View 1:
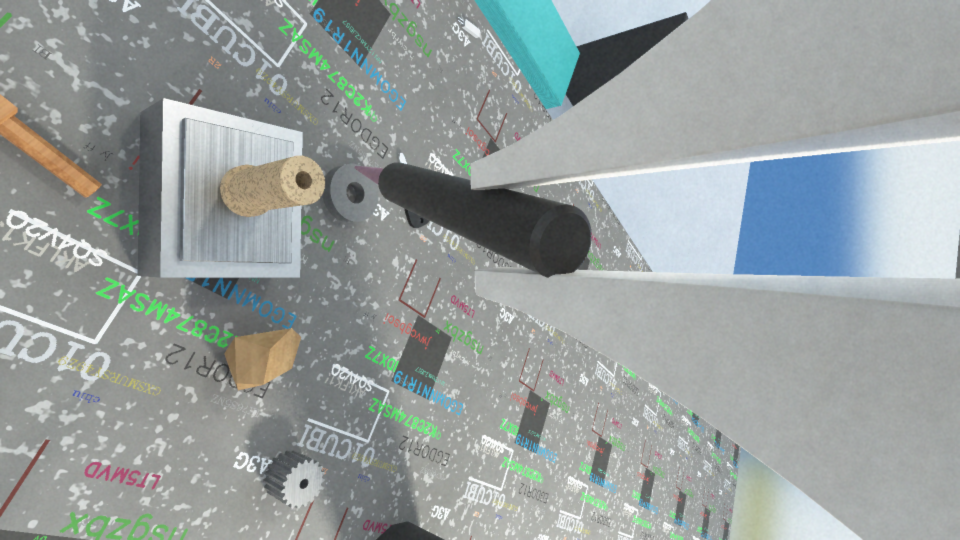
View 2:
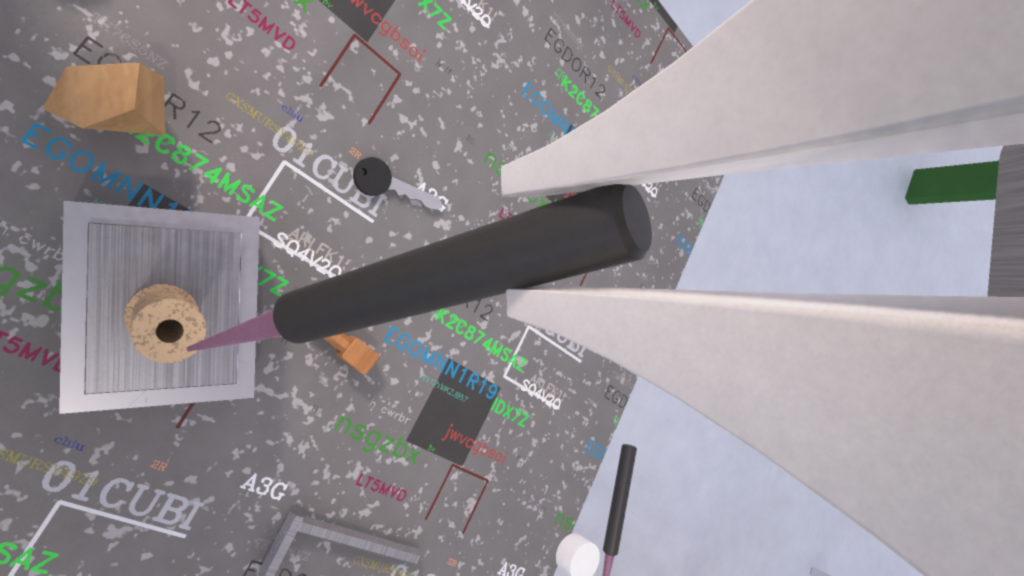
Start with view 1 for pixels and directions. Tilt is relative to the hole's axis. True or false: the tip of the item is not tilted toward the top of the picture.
False

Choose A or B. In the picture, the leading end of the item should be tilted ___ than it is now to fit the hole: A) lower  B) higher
A

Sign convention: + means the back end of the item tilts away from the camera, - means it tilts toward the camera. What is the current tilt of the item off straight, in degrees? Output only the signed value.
-25

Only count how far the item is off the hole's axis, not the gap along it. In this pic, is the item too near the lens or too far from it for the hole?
Too near

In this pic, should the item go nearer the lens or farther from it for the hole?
Farther

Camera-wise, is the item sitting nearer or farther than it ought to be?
nearer

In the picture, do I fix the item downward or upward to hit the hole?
Fix it downward in the picture.

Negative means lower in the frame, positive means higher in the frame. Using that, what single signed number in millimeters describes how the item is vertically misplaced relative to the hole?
+0.7 mm
